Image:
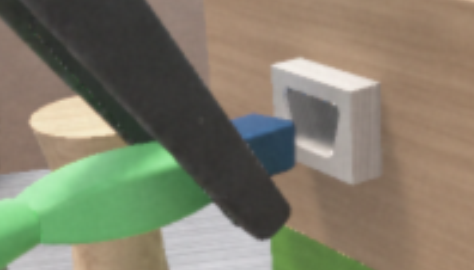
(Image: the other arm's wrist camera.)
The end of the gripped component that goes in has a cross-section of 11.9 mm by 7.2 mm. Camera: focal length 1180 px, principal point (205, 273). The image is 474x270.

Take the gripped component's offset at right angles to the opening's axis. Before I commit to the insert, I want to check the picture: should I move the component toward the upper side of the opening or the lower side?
Move it toward the upper side in the picture.

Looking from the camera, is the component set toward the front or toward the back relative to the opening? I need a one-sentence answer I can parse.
It is set toward the back.

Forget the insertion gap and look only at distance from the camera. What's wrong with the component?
Too far from the camera.

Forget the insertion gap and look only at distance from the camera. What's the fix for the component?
Move it toward the camera.

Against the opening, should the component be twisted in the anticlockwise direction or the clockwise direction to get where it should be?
clockwise

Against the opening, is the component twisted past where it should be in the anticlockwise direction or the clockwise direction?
anticlockwise

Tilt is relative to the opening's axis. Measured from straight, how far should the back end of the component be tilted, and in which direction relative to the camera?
5°, toward the camera

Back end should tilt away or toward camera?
toward
